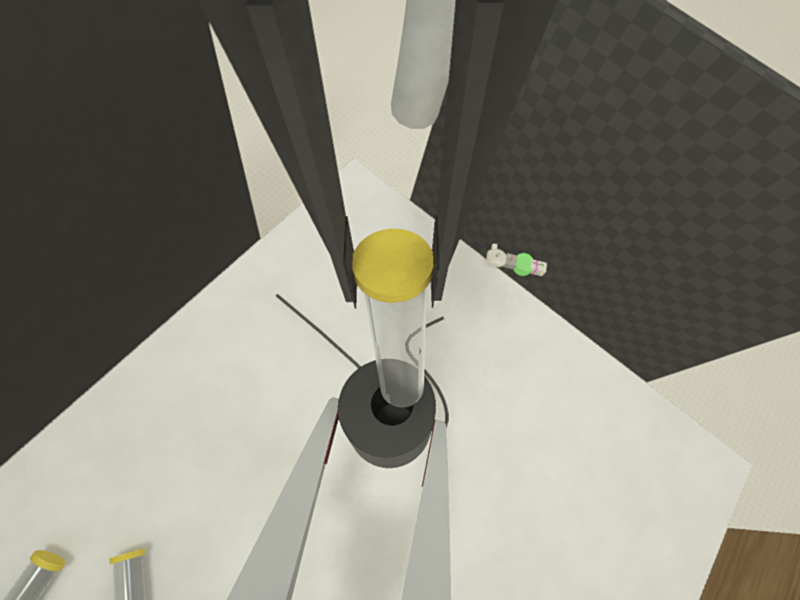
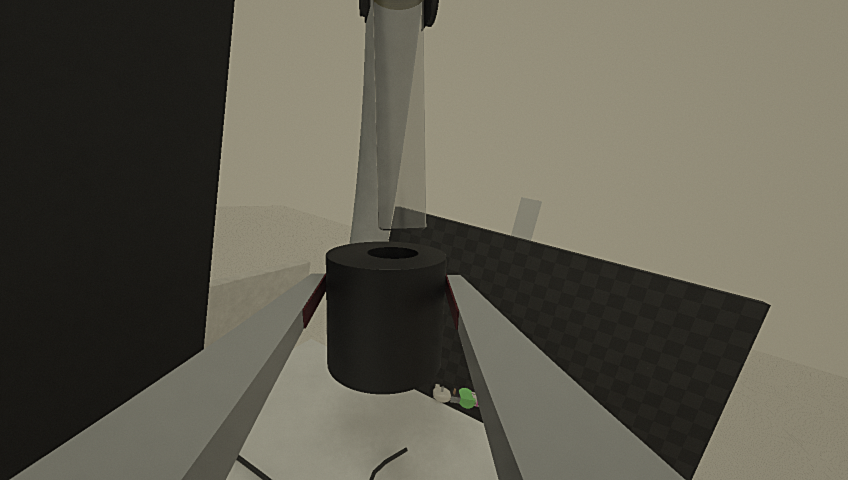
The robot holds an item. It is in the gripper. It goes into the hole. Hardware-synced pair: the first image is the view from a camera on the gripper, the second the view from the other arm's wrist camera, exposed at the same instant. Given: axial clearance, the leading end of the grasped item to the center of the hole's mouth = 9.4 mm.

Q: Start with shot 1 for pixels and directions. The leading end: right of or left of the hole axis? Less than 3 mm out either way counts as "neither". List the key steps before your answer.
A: Leading end at (402, 387), hole at (392, 403)
Gap along the axis ≈ 9.4 mm
Pushed straight in, it lands at (402, 391)
Its miss has a component of 10.2 px right
Scale that way ≈ 1.87 px/mm
Offset = 10.2 / 1.87 = 5.5 mm
Answer: Right

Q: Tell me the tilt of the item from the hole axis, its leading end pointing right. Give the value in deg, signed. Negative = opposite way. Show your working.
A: Leading end at (402, 387)
50 mm back along its center line: (399, 343)
If it were straight, that would be at (401, 356)
The difference has a component of 2.5 px left
At about 2.32 px/mm, that's 2.5 / 2.32 = 1.1 mm
Its rear end leans asin(1.1 / 50) = 1° that way, so its leading end points right
Answer: 1

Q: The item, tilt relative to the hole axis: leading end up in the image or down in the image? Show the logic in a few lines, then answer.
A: Leading end at (402, 387)
50 mm back along its center line: (399, 343)
If it were straight, that would be at (401, 356)
The difference has a component of 12.7 px up in the image
At about 2.21 px/mm, that's 12.7 / 2.21 = 5.7 mm
Its rear end leans asin(5.7 / 50) = 7° that way, so its leading end points down in the image
Answer: Down

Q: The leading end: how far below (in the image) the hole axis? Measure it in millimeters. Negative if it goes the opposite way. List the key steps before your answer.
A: Leading end at (402, 387), hole at (392, 403)
Gap along the axis ≈ 9.4 mm
Pushed straight in, it lands at (402, 391)
Its miss has a component of 12.2 px up in the image
Scale that way ≈ 1.85 px/mm
Offset = 12.2 / 1.85 = 6.6 mm
Answer: -6.6
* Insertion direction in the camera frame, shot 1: [0.00, 0.44, 0.90]
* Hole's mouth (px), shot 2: (392, 252)
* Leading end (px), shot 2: (402, 229)
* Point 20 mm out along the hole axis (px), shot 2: (393, 207)
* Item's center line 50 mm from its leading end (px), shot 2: (400, 119)
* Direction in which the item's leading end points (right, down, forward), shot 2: [0.02, 1.00, 0.07]
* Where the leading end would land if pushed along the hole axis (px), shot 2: (401, 249)

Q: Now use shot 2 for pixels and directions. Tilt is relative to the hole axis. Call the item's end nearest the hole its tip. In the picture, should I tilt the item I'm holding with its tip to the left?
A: Yes

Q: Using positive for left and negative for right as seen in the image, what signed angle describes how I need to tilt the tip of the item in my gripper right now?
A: 3°
